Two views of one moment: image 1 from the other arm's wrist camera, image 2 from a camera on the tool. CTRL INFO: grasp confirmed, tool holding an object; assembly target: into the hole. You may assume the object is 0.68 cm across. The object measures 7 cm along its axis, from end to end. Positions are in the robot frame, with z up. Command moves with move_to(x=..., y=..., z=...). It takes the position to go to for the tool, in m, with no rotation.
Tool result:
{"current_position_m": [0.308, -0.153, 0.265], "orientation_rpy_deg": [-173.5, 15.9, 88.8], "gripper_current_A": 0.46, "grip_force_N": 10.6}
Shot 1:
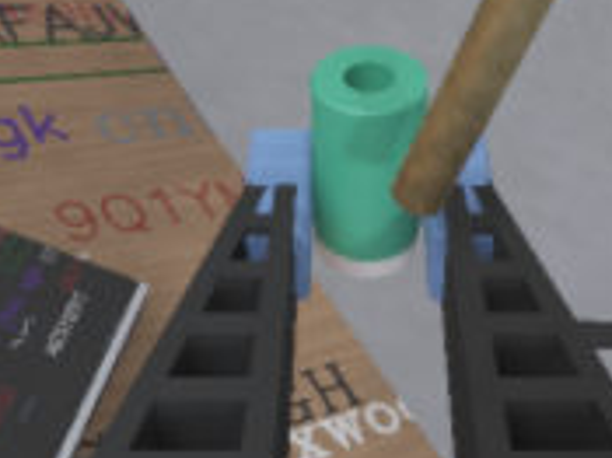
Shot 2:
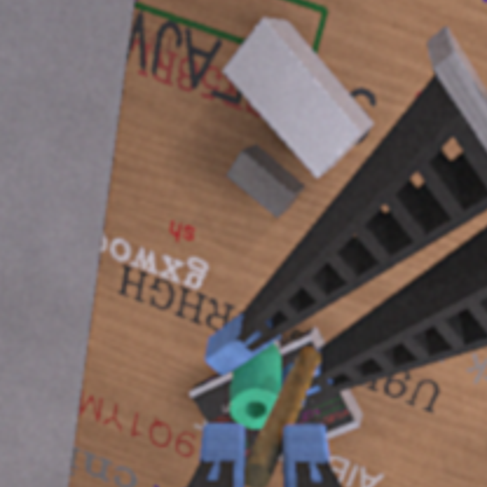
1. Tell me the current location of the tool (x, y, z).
[0.308, -0.153, 0.265]
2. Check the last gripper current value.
0.46 A
